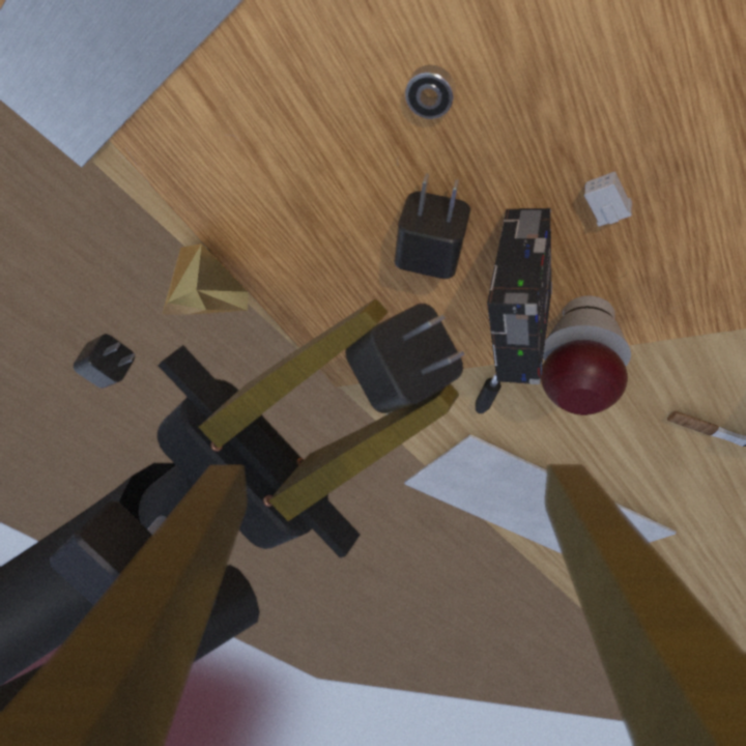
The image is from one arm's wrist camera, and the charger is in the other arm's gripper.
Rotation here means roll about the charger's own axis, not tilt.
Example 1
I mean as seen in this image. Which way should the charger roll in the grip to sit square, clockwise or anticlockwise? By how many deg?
15 degrees anticlockwise
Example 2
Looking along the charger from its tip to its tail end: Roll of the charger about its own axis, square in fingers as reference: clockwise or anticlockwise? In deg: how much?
15 degrees clockwise
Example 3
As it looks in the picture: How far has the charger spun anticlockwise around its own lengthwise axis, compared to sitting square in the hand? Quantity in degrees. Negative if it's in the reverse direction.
-15
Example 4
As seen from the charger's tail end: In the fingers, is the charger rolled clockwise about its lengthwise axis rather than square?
No
